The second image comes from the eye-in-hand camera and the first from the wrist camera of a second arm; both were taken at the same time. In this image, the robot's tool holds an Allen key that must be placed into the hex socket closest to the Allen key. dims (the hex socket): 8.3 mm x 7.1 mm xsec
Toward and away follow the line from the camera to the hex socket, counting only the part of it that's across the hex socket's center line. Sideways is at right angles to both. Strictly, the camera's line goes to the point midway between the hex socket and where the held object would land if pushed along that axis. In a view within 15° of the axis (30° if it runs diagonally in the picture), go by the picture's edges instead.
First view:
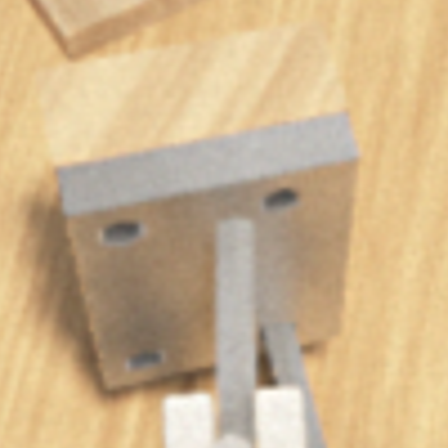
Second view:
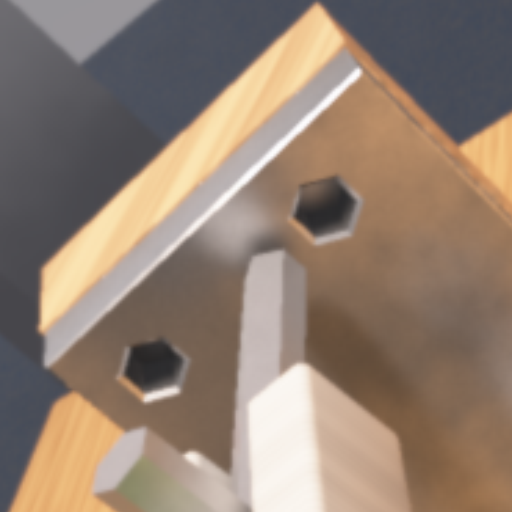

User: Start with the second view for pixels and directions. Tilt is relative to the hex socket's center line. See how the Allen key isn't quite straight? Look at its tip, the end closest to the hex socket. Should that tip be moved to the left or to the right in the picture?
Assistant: Left

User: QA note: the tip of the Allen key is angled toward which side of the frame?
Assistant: Right

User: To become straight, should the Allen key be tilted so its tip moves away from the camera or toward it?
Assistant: It should be tilted so its tip moves away from the camera.

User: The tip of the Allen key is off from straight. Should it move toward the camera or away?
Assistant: away

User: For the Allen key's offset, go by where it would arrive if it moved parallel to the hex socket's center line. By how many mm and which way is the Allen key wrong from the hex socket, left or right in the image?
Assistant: 8.6 mm left

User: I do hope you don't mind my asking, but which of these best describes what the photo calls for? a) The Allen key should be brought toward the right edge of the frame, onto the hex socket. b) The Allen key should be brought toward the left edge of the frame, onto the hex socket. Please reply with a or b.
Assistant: a

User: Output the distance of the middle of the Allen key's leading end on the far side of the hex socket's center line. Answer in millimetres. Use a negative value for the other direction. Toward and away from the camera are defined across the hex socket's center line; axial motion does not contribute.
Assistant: 4.1

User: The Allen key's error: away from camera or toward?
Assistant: Away from the camera.
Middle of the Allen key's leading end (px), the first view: (235, 225)
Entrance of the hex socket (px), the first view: (281, 201)
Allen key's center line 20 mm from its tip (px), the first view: (235, 322)
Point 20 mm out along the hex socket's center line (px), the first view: (307, 293)
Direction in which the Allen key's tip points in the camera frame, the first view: [-0.06, -0.86, 0.50]
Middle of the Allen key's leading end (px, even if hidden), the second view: (275, 273)
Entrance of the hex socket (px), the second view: (326, 210)
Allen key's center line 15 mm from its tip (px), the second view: (272, 343)
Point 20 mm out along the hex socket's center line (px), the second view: (355, 274)
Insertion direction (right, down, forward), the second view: [-0.08, -0.38, 0.92]
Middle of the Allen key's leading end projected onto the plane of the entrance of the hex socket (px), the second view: (272, 263)
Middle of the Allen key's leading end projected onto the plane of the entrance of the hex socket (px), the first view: (231, 212)
